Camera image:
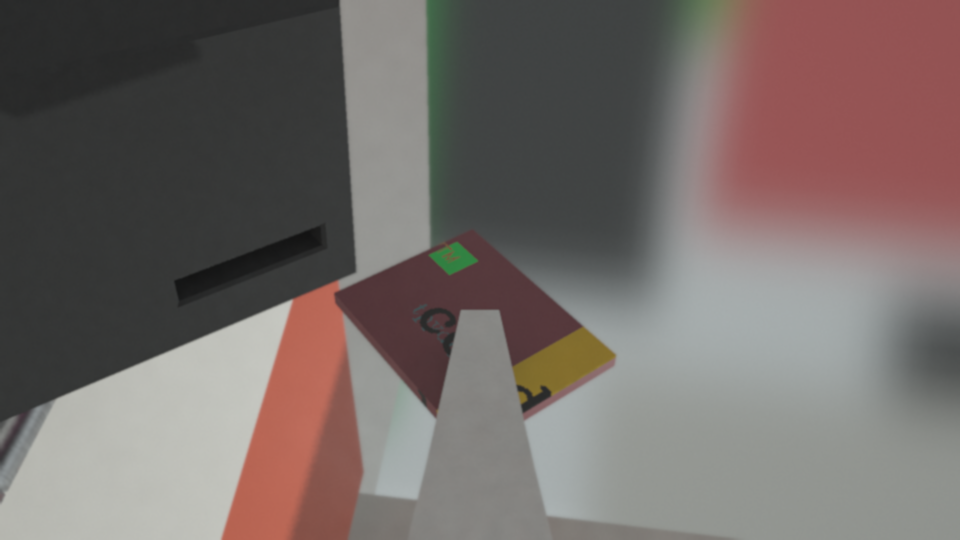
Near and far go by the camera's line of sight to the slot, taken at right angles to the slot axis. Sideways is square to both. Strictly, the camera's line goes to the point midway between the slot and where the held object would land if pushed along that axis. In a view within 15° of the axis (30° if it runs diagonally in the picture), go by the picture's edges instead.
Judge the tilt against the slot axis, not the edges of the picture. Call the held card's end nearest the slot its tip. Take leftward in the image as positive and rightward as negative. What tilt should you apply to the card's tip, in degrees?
2°

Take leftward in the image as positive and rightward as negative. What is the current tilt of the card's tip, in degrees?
-2°

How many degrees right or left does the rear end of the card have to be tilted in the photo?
2° right.

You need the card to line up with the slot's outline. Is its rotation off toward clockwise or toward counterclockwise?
It's off toward counterclockwise.

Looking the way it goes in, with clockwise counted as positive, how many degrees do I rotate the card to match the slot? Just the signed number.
+3

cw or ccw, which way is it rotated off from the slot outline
ccw

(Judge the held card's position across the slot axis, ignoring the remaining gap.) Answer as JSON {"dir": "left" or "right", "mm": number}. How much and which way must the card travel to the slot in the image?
{"dir": "left", "mm": 16.8}

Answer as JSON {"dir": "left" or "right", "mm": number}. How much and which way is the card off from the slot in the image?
{"dir": "right", "mm": 16.8}

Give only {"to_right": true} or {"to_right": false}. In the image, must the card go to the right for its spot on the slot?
{"to_right": false}

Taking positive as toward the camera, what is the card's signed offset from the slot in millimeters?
+3.9 mm

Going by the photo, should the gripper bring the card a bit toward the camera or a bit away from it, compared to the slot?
A bit away from the camera, 3.9 mm.

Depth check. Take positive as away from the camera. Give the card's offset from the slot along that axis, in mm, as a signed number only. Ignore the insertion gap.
-3.9
